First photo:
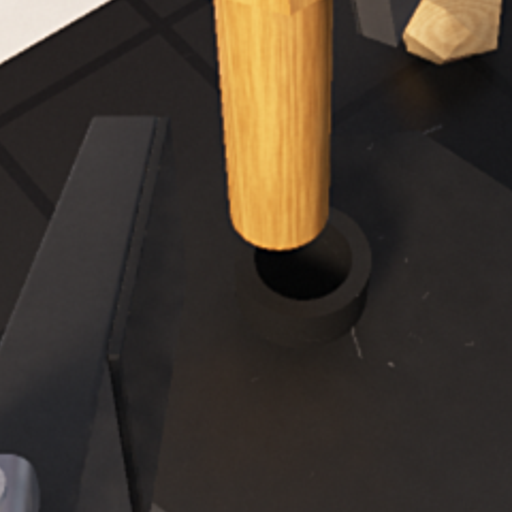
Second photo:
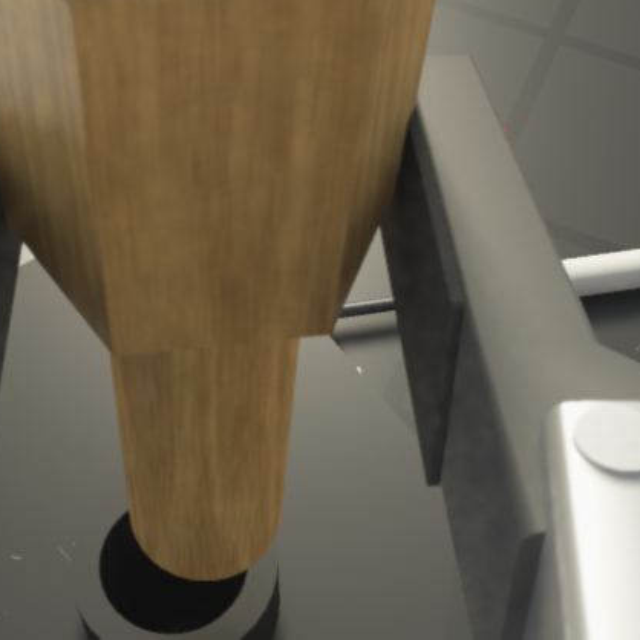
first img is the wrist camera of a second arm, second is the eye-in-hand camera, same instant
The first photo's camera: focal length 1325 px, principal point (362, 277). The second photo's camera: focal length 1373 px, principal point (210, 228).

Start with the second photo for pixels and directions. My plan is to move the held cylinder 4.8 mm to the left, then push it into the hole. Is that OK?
Not yet. Tilt the held cylinder's tail end 3 degrees to the left and 4 degrees further from the camera, pivoting on its tip. Then make that move, and guide it straight in.
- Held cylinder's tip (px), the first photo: (279, 210)
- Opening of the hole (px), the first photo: (303, 257)
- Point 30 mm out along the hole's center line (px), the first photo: (307, 164)
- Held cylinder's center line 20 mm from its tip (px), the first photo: (277, 135)
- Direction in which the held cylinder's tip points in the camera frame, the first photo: [-0.03, 0.58, 0.82]
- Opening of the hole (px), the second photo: (173, 561)
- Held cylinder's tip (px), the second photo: (205, 506)
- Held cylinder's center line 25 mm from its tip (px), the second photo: (204, 407)
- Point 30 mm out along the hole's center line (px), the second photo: (149, 441)
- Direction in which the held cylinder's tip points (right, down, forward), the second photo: [0.00, 0.56, 0.83]
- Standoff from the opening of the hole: 13.5 mm
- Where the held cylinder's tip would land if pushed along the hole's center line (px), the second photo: (212, 556)
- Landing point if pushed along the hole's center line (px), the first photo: (279, 249)
